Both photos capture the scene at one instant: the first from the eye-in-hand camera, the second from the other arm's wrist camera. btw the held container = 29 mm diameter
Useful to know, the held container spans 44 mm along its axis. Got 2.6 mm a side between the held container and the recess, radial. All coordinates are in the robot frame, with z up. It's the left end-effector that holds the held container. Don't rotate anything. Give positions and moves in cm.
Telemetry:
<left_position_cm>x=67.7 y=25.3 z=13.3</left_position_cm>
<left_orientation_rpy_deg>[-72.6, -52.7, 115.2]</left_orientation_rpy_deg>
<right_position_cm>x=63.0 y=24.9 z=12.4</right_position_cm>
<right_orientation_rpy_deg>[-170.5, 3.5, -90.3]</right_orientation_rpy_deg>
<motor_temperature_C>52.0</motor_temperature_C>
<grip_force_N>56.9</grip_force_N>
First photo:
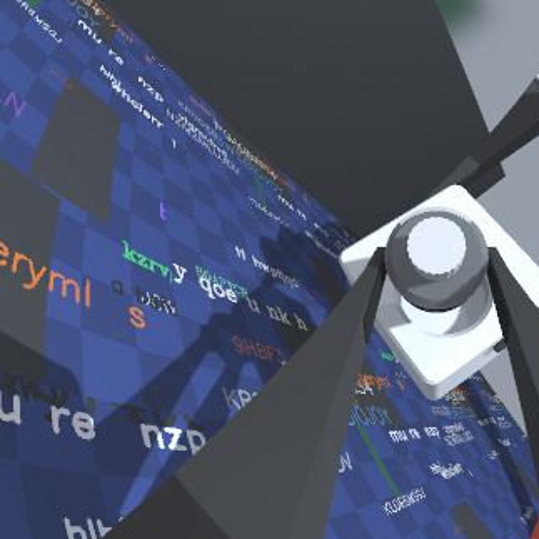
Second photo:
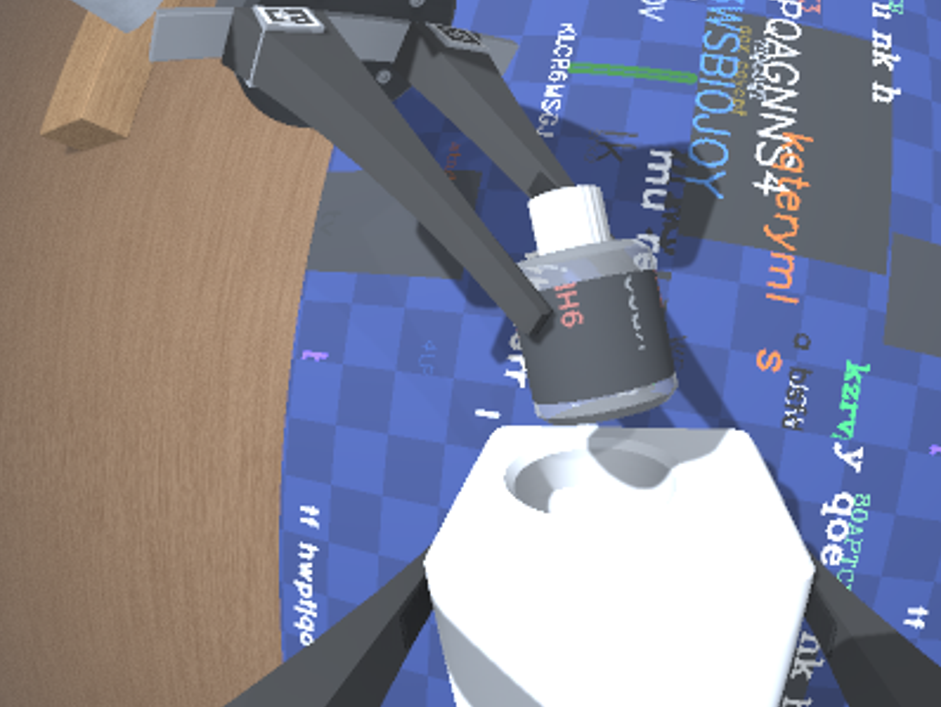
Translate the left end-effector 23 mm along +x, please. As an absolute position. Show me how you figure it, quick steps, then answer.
Now at x=67.7 y=25.3 z=13.3
Move by x=2.3 y=0.0 z=0.0
x: 67.7 + 2.3 = 70.0
y: 25.3 + 0.0 = 25.3
z: 13.3 + 0.0 = 13.3
=> x=70.0 y=25.3 z=13.3
